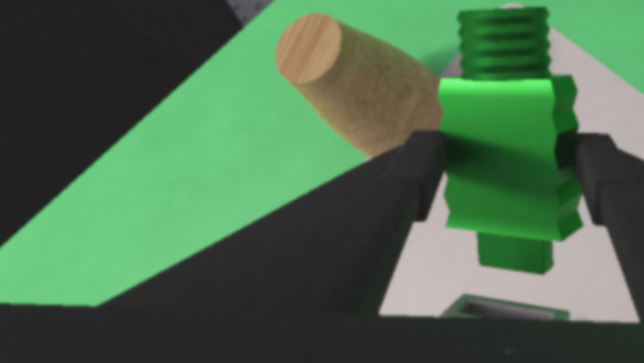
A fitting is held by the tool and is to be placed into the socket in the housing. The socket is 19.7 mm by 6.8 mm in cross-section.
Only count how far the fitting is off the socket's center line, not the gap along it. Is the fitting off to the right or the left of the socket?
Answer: It's off to the right.
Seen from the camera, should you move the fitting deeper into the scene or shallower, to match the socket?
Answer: Shallower
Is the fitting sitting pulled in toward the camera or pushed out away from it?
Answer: Pushed out away from the camera, 22.0 mm.
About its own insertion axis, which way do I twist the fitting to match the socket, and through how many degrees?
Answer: Counterclockwise, through 8 degrees.
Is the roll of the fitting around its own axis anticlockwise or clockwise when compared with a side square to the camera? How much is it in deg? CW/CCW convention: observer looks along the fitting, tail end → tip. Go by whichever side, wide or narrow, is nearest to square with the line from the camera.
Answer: clockwise, 28 degrees
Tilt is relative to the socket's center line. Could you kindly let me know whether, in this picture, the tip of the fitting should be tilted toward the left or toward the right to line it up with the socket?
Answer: The tip should be tilted toward the left.
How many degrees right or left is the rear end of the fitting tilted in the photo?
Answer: 3° left.
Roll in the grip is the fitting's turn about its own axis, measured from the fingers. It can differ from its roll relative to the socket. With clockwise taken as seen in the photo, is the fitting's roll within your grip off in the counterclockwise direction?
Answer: No
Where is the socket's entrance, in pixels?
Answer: [505, 312]
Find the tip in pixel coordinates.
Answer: [515, 267]
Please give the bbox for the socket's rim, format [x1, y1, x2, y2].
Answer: [458, 299, 552, 326]
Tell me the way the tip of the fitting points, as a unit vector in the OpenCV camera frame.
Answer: [0.05, 1.00, 0.08]
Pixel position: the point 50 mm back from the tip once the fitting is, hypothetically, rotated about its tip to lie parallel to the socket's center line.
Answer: [515, 66]
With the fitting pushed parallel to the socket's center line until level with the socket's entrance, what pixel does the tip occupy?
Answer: [515, 274]
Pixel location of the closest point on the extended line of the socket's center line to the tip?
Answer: [505, 303]
